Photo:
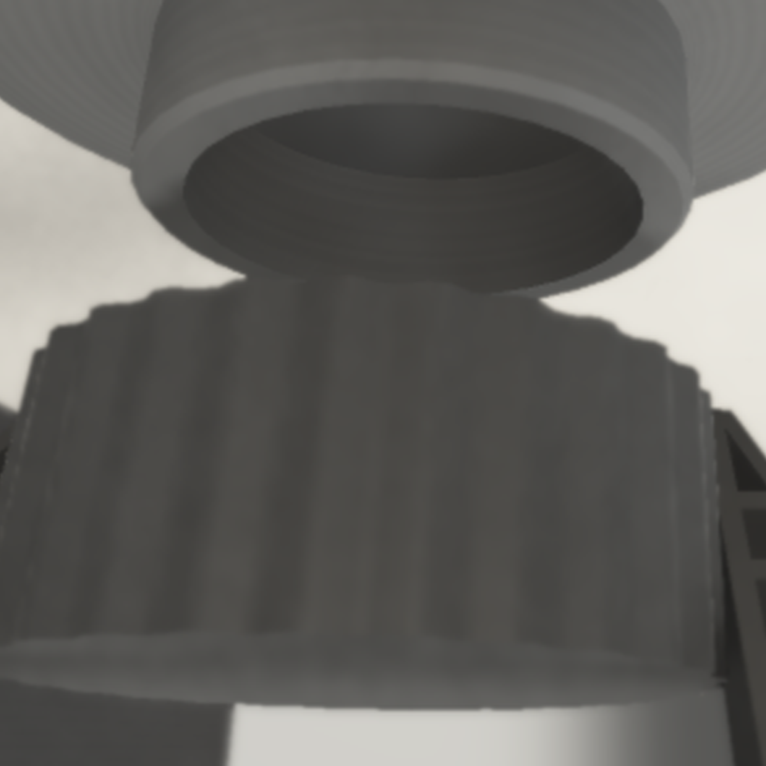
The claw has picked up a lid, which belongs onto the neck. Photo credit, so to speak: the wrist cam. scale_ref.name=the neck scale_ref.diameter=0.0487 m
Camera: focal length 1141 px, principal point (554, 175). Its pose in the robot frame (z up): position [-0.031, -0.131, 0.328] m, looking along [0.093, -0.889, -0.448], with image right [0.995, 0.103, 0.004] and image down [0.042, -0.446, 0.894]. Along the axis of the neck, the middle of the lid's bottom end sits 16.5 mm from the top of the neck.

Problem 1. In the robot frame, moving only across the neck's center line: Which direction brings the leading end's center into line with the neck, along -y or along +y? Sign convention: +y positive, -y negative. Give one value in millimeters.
+3
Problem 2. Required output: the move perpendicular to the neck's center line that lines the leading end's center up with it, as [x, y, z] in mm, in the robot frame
[2.2, 3.1, 0.0]
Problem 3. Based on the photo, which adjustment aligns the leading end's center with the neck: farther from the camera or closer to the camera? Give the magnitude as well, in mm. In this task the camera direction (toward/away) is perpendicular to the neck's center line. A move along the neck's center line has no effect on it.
closer, 3 mm
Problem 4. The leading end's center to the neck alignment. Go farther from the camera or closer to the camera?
closer
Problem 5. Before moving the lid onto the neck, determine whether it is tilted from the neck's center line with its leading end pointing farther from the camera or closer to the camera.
farther
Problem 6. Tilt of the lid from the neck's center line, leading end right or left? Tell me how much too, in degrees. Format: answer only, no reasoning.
right, 1 degree
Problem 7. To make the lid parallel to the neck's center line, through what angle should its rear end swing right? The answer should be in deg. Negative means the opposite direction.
+1
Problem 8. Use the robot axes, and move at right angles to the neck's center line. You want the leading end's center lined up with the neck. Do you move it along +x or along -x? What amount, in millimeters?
+x, 2 mm
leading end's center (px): (382, 409)
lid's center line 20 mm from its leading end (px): (359, 667)
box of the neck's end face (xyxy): [141, 78, 681, 307]
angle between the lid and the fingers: 30 degrees
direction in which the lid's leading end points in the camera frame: [0.01, -0.87, 0.49]
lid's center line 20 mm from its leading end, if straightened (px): (365, 668)
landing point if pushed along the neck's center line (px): (393, 229)
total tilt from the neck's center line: 3 degrees
